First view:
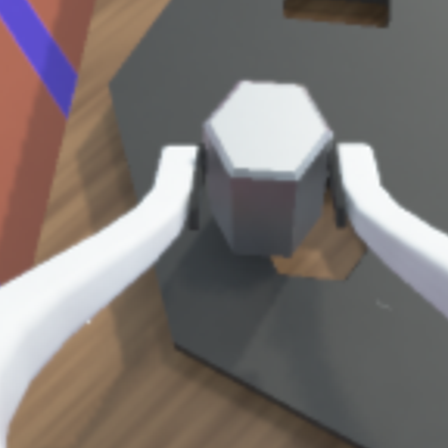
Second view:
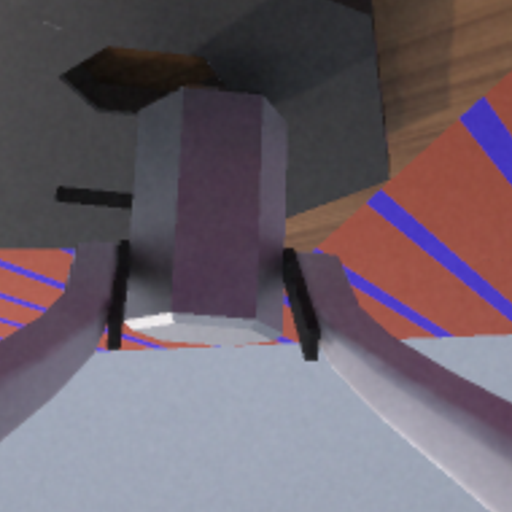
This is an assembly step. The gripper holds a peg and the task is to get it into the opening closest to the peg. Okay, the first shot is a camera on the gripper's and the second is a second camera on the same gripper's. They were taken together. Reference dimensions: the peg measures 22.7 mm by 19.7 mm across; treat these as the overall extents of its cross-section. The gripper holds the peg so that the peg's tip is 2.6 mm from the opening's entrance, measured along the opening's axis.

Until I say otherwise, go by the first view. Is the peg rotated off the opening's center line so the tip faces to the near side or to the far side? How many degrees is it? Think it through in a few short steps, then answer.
Tip at [265, 214]
30 mm back along its center line: [267, 139]
If it were straight, that would be at [267, 144]
The difference has a component of 5.2 px to the far side
At about 4.95 px/mm, that's 5.2 / 4.95 = 1.1 mm
Its back end leans asin(1.1 / 30) = 2° that way, so its tip points to the near side
So: Near side, 2°
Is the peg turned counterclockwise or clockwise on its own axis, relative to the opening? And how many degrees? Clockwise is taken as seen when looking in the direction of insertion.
Counterclockwise, 2°
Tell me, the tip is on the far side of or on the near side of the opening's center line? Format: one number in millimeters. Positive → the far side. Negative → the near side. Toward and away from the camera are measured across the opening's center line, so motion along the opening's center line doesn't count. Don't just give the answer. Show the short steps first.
The first view: tip at [265, 214], opening at [316, 225]
The second view: tip at [213, 109], opening at [146, 86]
Let g be the gap along the axis, d the offset away from the first view's camera, and s the offset to the right in the first view
s ≈ -10.6 mm
In the first view it looks 0.7 mm out along the axis: 0.41 g + 0.91 d + 0.06 s = 0.7
In the second view it looks 2.8 mm out along the axis: 0.9 g + 0.43 d - 0.03 s = 2.8
Solving: g = 2.6 mm, d = 0.3 mm
So: 0.3
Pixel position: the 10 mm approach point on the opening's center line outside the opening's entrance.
[319, 204]
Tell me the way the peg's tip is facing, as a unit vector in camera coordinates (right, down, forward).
[-0.02, 0.49, 0.87]
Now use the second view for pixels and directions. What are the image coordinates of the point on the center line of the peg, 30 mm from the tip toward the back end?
[204, 304]
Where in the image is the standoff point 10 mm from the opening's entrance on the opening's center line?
[141, 147]
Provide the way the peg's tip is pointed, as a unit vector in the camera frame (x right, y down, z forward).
[0.07, -0.94, 0.32]
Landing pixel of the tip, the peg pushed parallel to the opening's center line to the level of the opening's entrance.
[214, 94]
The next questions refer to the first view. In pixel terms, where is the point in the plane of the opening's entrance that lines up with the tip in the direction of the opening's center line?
[265, 219]
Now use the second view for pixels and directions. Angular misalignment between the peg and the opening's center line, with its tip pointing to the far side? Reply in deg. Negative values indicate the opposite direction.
-2
